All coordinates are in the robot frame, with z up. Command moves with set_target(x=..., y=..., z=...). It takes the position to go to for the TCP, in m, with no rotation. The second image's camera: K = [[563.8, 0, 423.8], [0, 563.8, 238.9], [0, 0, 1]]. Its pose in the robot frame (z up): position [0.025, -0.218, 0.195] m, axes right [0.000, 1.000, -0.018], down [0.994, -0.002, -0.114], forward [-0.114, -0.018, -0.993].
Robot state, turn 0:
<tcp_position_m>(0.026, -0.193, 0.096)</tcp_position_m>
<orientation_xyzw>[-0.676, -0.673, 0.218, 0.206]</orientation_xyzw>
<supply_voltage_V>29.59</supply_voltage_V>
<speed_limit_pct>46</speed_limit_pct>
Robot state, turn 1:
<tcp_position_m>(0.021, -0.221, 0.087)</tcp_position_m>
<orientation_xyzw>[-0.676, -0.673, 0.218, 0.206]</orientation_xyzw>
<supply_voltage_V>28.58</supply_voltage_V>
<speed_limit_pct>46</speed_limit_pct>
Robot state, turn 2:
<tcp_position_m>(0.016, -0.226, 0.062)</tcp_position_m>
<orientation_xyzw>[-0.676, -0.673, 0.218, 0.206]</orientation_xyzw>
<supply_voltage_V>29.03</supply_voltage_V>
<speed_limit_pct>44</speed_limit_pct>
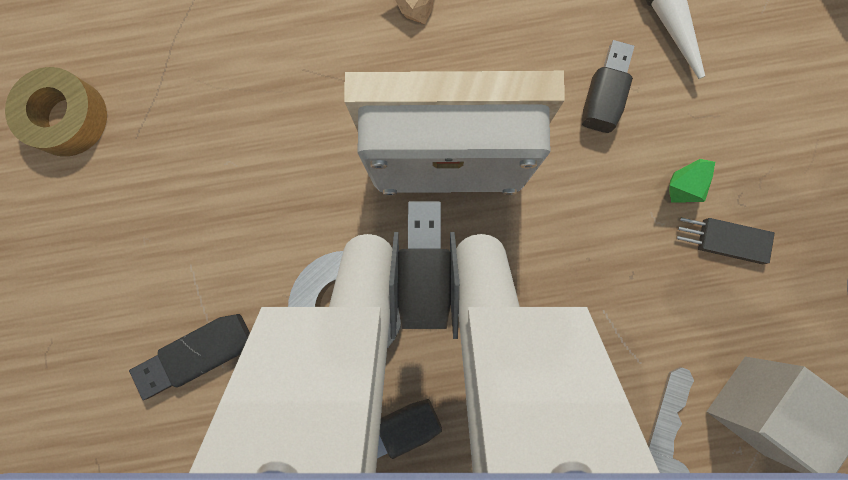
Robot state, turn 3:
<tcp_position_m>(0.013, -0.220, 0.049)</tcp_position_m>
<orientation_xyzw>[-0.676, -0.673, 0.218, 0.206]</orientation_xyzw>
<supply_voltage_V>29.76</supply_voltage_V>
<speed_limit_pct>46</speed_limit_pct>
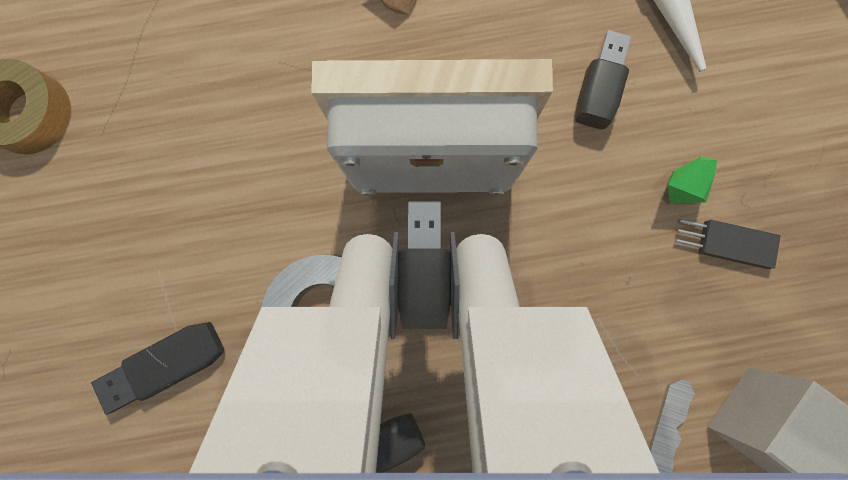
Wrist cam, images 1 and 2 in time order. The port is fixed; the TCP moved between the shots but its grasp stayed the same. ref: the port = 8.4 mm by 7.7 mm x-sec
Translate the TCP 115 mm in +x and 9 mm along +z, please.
set_target(x=0.128, y=-0.220, z=0.058)
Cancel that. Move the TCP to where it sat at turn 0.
set_target(x=0.026, y=-0.193, z=0.096)
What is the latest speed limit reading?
46%
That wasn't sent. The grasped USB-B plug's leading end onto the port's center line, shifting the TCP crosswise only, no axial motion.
set_target(x=0.013, y=-0.219, z=0.052)
